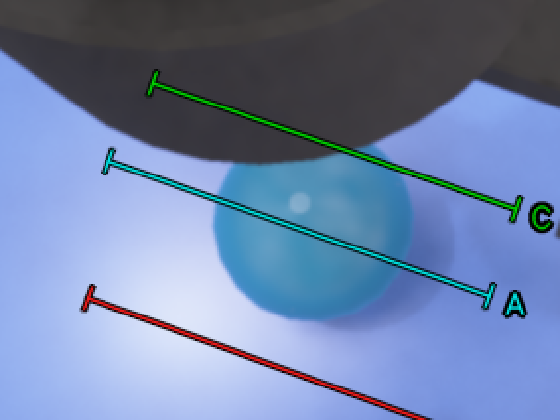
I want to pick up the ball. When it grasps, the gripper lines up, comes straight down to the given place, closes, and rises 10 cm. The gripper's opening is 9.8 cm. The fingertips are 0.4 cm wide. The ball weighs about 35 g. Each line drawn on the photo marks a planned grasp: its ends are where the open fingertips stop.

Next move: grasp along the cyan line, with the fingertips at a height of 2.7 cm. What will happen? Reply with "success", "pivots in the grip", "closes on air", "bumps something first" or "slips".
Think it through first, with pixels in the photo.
Open fingertips: (108, 161) and (489, 295)
Way in: clear.
The fingers overlap it by 2.1 cm from their tips.
Width at the pads: 4.6 cm
Once gripped, the pads press on it about 10° from head-on.
Weight: about 35 g
Center of mass: (315, 222), 0.3 cm horizontally from the middle of where it's gripped
The pads can hold that.
Answer: success
